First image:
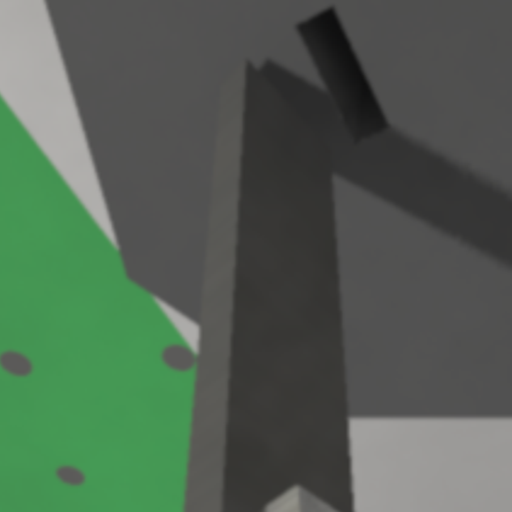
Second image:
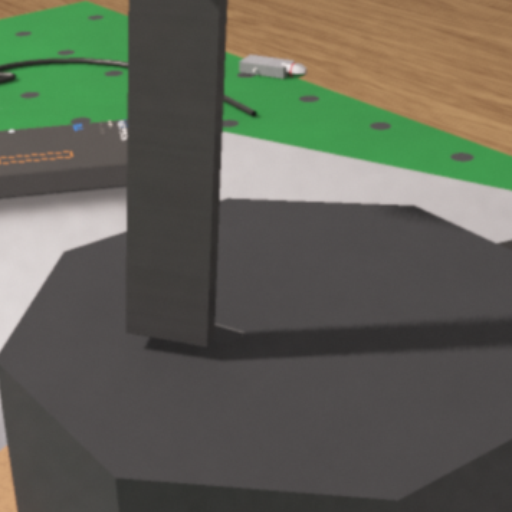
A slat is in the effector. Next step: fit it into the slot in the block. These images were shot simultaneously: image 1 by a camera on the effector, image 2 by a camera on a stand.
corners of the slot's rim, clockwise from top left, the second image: [157, 323], [172, 311], [244, 332], [230, 345]
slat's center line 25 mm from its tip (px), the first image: [277, 215]
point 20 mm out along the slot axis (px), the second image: [195, 240]
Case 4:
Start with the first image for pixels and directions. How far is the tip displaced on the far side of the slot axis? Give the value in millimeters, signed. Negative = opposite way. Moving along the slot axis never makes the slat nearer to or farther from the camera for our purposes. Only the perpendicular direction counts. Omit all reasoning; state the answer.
+5.4
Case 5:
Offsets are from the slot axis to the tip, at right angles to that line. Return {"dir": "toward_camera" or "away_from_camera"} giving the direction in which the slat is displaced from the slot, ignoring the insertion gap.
{"dir": "away_from_camera"}
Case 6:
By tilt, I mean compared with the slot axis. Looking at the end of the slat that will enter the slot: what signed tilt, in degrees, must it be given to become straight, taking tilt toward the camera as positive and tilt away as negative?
4°
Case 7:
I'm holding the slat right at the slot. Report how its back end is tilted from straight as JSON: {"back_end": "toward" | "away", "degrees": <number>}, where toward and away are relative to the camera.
{"back_end": "toward", "degrees": 4}
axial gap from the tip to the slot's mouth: 3.0 mm
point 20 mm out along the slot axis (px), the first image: [332, 161]
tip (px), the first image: [277, 115]
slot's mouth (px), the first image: [344, 78]
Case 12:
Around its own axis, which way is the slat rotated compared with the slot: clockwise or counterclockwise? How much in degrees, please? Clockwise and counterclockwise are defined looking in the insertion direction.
counterclockwise, 14 degrees
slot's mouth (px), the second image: [200, 327]
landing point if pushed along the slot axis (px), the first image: [280, 104]
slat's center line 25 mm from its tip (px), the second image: [172, 216]
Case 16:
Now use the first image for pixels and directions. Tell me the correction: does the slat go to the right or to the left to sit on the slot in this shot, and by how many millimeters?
To the right, 8.0 millimeters
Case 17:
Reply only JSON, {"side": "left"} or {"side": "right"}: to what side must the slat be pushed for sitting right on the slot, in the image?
{"side": "right"}
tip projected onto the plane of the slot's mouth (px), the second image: [170, 348]
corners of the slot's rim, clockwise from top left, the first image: [295, 26], [333, 6], [390, 127], [355, 143]
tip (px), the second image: [169, 335]
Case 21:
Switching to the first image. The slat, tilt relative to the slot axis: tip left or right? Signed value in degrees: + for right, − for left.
-6
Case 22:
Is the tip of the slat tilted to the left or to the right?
The tip is tilted to the left.
